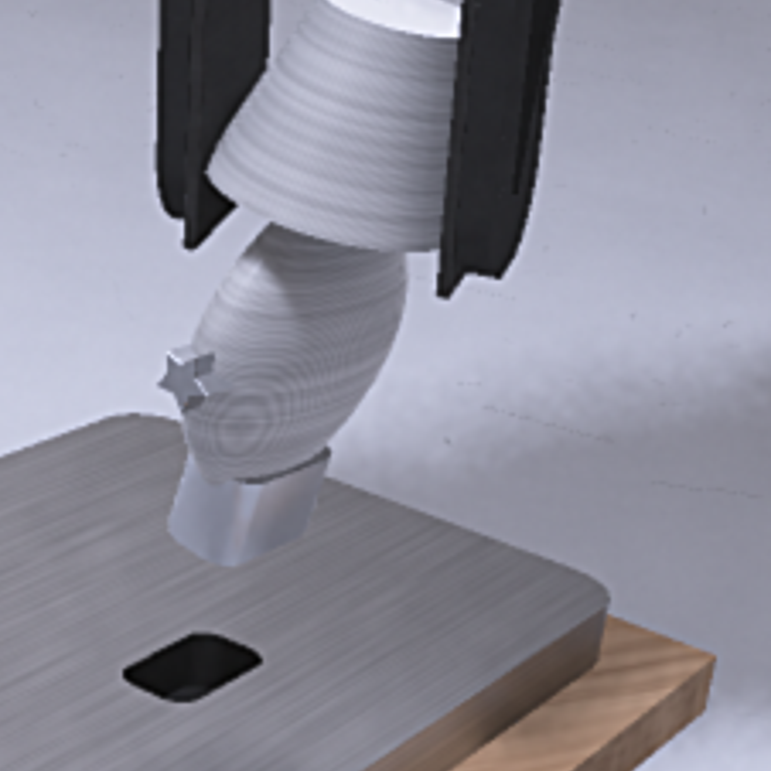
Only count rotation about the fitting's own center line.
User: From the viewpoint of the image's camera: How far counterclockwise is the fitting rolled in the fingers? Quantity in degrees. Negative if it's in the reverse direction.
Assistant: -16
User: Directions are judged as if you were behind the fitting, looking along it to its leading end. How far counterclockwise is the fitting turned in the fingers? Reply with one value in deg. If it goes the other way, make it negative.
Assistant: -16
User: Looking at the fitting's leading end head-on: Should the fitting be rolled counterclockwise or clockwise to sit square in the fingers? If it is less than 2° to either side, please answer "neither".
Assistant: Clockwise
